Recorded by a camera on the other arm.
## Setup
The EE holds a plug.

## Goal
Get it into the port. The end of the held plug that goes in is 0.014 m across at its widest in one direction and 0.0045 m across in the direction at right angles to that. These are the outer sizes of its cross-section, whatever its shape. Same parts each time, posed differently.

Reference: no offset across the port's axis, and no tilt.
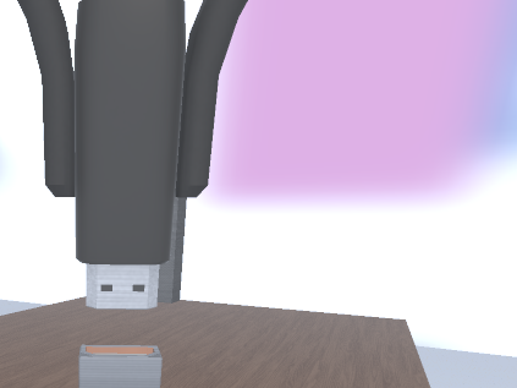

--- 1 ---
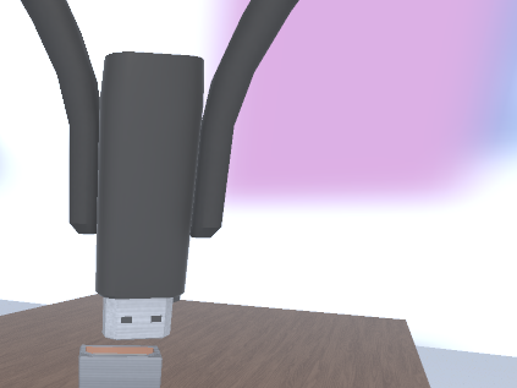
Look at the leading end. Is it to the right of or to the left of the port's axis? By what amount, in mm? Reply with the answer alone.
right, 3 mm
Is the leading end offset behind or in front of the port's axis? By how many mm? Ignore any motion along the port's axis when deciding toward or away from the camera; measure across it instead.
behind, 2 mm
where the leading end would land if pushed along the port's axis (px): [136, 348]
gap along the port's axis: 3 mm

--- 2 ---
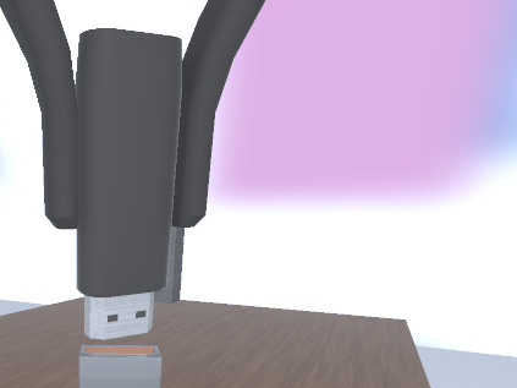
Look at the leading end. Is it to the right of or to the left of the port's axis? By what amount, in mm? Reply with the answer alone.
0 mm
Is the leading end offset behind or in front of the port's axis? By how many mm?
in front, 2 mm
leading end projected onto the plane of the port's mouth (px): [120, 354]
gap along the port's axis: 4 mm

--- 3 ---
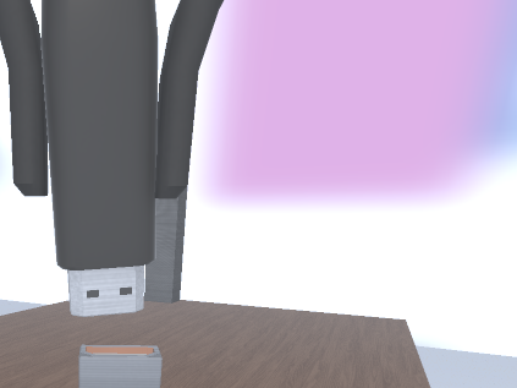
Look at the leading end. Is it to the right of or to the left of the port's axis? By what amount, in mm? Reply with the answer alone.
left, 3 mm
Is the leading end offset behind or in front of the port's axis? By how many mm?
in front, 4 mm
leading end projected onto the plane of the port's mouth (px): [106, 358]
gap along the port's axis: 10 mm

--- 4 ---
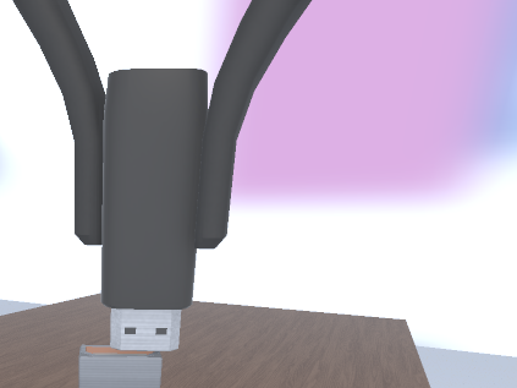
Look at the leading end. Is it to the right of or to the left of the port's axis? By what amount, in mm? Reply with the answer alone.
right, 5 mm
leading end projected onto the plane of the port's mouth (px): [143, 351]
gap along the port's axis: 1 mm

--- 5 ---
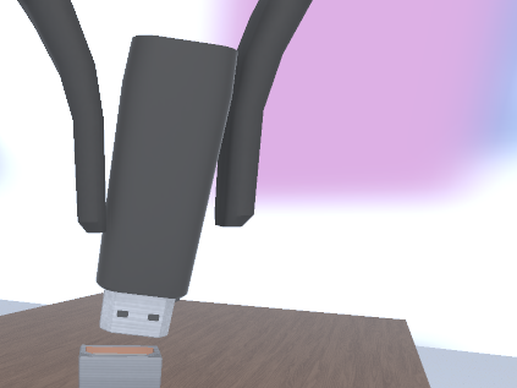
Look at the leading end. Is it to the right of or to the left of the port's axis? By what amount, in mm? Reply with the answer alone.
right, 3 mm
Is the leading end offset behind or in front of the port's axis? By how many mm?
behind, 1 mm
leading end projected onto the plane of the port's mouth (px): [132, 350]
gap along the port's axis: 4 mm

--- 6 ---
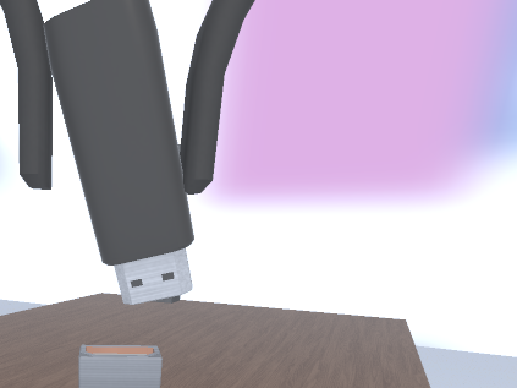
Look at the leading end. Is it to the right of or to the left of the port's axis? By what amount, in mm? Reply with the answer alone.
right, 7 mm
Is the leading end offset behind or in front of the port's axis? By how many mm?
behind, 2 mm
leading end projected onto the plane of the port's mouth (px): [154, 348]
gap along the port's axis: 11 mm

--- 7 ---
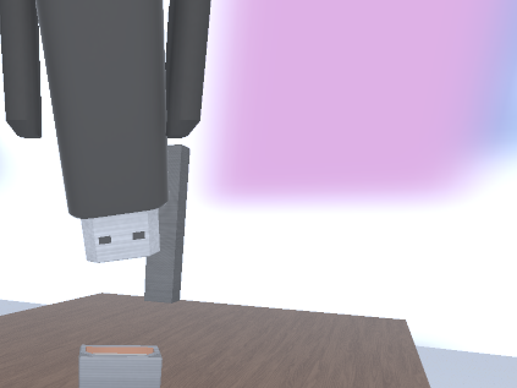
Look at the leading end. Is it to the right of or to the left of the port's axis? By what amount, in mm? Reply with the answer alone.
0 mm
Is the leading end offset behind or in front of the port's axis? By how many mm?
0 mm
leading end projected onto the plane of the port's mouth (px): [119, 351]
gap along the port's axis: 19 mm
